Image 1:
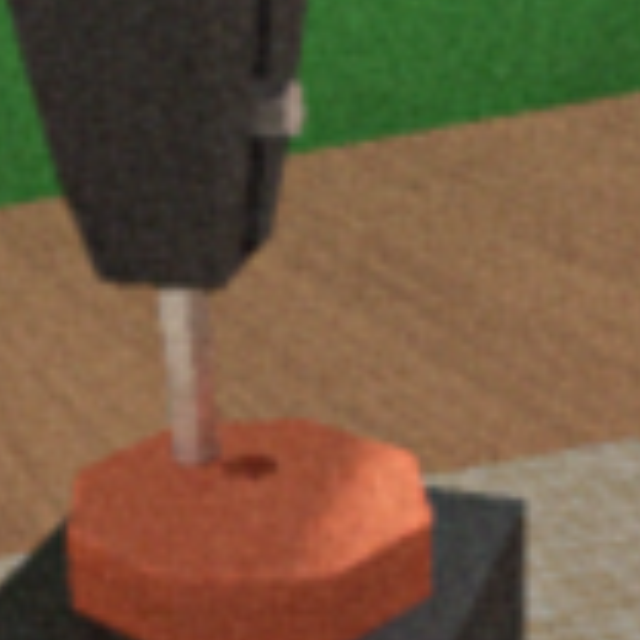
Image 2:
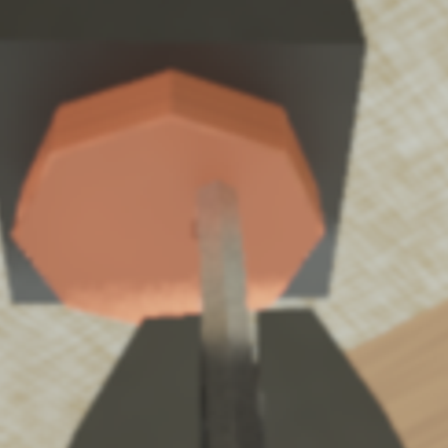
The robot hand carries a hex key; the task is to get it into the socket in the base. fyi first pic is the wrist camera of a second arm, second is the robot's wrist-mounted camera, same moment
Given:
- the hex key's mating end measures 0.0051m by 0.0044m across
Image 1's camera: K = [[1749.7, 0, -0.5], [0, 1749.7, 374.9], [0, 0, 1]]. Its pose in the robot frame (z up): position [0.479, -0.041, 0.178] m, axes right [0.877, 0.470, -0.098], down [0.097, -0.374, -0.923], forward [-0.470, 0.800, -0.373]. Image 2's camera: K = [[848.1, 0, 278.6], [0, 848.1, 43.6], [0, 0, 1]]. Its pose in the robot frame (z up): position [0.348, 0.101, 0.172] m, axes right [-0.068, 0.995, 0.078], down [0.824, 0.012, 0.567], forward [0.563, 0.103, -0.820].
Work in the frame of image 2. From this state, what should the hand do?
Move the hex key 6 mm away from the camera. Then slide it straight in.
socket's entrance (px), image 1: (250, 466)
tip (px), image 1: (197, 457)
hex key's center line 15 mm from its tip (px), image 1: (185, 313)
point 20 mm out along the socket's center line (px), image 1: (240, 272)
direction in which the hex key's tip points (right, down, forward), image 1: [0.11, 0.94, 0.33]
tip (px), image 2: (216, 195)
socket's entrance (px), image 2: (215, 228)
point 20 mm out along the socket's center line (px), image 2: (219, 385)
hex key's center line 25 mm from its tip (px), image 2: (230, 395)
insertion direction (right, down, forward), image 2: [-0.08, -0.57, 0.82]
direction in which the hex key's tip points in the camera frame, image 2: [-0.11, -0.54, 0.84]
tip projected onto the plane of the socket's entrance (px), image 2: (216, 193)
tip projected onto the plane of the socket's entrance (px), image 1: (197, 459)
